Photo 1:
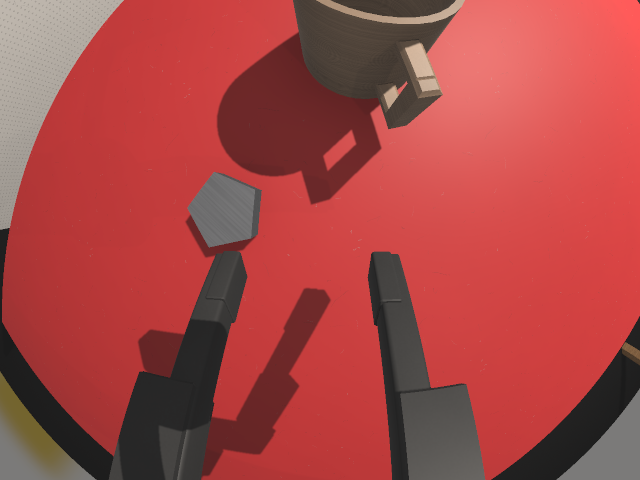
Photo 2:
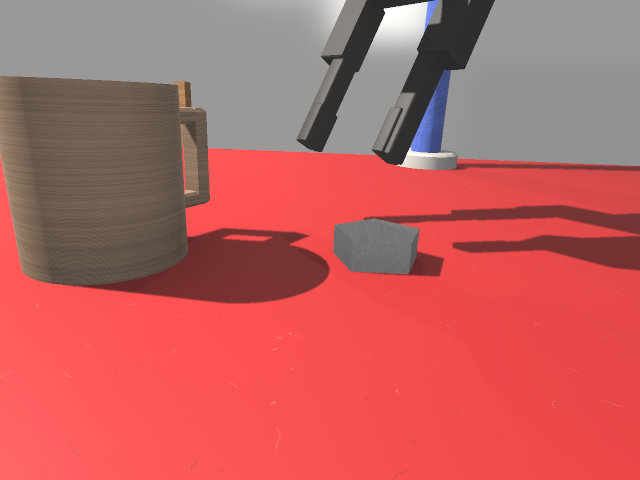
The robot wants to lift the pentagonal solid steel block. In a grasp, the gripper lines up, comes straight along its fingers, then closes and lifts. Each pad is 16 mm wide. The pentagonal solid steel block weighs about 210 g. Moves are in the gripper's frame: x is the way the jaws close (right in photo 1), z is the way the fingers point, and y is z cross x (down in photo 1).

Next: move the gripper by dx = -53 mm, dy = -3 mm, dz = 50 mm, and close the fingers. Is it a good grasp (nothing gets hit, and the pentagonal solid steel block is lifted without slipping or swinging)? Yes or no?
Yes

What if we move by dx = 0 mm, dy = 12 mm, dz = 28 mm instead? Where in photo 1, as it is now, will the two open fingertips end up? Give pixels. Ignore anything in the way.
(259, 246) and (361, 246)

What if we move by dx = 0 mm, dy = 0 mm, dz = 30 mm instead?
(256, 228) and (363, 228)

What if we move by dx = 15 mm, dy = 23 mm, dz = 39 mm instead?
(287, 247) and (381, 247)

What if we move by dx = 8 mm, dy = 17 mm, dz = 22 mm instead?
(271, 258) and (375, 258)

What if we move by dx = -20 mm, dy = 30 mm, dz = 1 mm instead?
(223, 299) and (327, 303)

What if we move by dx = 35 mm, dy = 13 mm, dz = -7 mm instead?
(315, 295) and (433, 292)

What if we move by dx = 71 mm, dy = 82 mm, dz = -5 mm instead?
(369, 352) and (448, 345)
